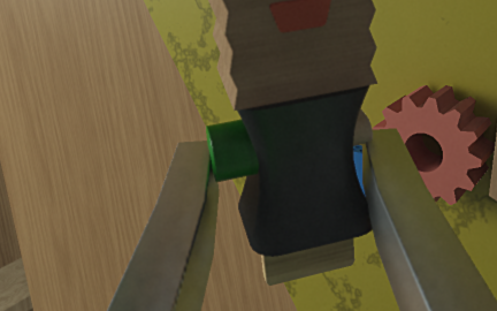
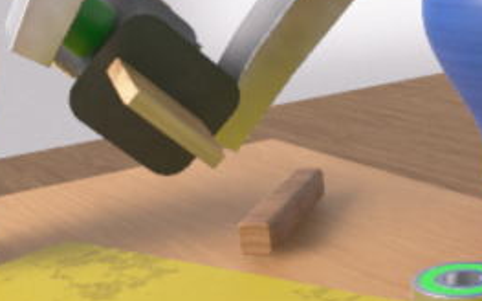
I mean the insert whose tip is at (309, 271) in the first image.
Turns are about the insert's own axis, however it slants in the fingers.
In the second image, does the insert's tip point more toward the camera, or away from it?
Toward

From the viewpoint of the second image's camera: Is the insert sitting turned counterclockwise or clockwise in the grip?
Clockwise

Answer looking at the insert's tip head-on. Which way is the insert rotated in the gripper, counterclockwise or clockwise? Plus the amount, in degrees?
13° clockwise
